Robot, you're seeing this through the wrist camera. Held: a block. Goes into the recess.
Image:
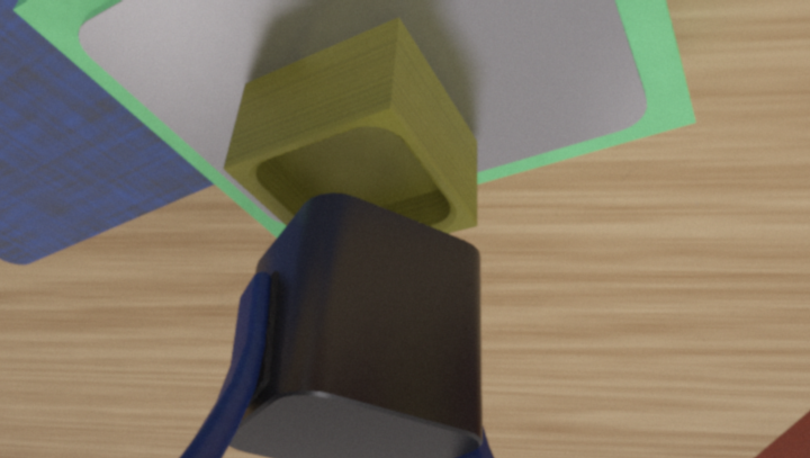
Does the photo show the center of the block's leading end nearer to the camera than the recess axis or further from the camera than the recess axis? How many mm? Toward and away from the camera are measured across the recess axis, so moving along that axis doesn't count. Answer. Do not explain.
Nearer, 14.1 mm

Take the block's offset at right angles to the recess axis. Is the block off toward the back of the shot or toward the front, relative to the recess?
Toward the front

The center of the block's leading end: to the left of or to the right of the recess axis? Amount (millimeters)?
Right, 4.2 mm

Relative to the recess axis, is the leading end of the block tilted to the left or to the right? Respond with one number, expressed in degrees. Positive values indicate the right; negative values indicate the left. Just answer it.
0

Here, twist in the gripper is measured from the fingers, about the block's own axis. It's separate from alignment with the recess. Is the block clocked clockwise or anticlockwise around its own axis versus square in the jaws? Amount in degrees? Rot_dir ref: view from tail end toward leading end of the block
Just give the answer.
0°

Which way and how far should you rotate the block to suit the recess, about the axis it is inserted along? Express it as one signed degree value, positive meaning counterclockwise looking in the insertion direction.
-31°

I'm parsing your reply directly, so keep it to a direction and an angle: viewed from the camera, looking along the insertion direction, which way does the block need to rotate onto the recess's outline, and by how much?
clockwise 31°
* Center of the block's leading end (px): (364,262)
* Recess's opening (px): (354,198)
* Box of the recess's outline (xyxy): [241, 122, 460, 255]
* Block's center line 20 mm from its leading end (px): (356,344)
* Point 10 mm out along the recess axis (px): (350,230)
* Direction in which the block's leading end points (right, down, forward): [0.08, -0.84, 0.53]

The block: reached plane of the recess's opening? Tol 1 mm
No
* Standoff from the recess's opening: 27.8 mm
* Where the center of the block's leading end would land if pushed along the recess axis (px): (374,165)
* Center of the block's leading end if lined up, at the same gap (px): (343,291)
